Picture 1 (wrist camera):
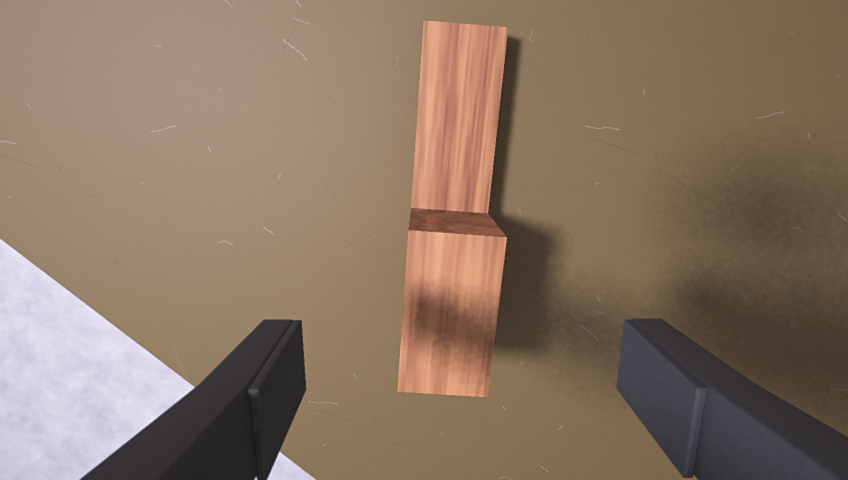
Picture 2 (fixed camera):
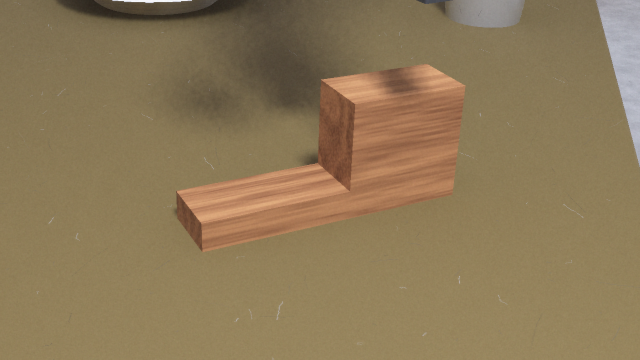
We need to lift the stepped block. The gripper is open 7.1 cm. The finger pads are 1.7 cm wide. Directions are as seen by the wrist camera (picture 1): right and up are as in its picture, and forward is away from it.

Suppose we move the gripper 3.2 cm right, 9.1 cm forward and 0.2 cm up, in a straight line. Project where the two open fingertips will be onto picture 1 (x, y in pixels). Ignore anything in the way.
(435, 295) and (602, 295)

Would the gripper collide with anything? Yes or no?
Yes

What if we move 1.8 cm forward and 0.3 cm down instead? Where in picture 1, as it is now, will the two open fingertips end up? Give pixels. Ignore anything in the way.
(322, 350) and (590, 350)

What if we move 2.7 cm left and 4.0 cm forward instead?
(251, 323) and (479, 322)
